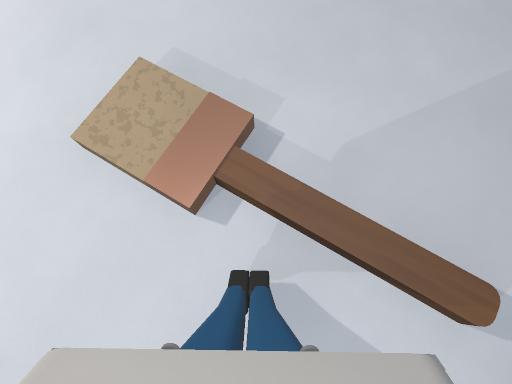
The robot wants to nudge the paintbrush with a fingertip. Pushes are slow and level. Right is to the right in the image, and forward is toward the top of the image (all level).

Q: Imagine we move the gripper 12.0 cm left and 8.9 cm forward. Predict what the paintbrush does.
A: It slides along with almost no turn.

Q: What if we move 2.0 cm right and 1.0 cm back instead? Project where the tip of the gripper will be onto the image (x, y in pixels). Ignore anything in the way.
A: (297, 305)

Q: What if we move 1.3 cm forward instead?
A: (250, 250)

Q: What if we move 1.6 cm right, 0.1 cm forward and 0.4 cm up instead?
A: (287, 277)

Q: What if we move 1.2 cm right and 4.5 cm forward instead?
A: (275, 181)

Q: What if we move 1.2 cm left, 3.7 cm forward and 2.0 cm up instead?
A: (219, 183)
